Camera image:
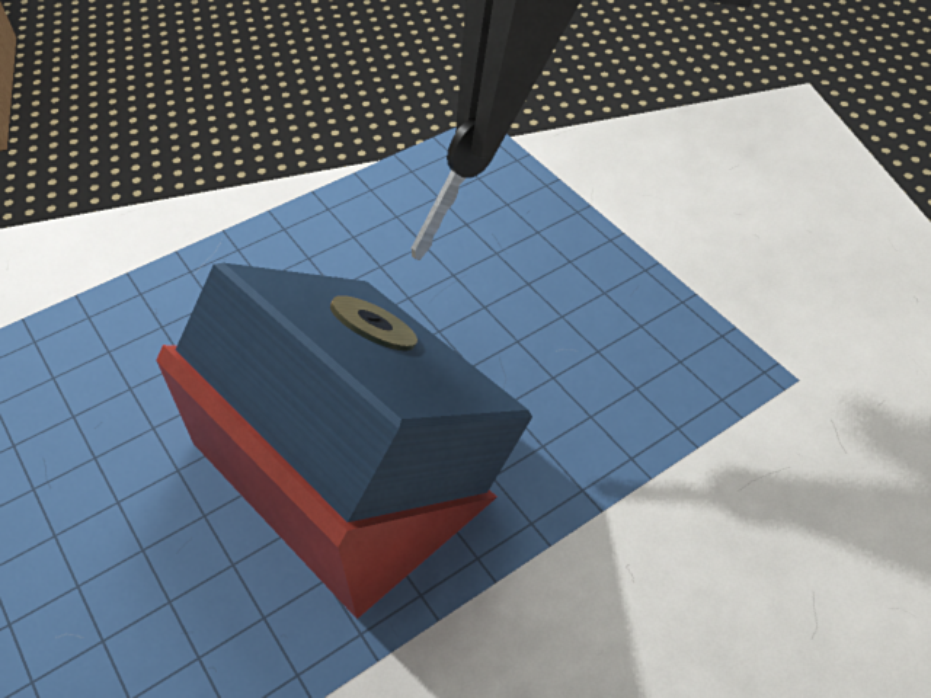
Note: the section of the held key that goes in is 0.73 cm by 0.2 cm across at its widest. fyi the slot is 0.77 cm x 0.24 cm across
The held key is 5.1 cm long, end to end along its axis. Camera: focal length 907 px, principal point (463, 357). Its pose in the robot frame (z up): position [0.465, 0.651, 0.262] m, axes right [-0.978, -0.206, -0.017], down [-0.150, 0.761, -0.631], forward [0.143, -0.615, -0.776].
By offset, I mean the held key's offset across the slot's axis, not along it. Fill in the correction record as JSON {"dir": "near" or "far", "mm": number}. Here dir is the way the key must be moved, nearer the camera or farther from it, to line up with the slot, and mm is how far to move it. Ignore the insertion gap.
{"dir": "near", "mm": 4.2}

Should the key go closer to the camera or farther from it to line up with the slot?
Closer

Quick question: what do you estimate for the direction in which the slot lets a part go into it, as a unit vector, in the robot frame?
[0.37, 0.55, -0.75]

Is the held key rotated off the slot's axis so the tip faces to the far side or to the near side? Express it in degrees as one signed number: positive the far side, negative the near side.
0

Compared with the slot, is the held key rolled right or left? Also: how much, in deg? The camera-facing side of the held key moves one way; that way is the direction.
Hard to tell from this view: probably between 29 degrees left and 3 degrees right. I'd look again from closer, or from another side.

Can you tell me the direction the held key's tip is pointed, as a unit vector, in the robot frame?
[0.37, 0.55, -0.75]

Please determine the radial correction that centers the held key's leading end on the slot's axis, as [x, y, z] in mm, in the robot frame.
[1.8, 3.2, 3.3]
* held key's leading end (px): (415, 258)
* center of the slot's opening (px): (375, 320)
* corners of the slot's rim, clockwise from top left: (365, 317), (380, 318), (384, 322), (370, 321)
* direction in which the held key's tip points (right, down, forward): [-0.47, 0.83, 0.29]
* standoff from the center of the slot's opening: 24.6 mm
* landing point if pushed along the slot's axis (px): (383, 320)
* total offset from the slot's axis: 4.9 mm
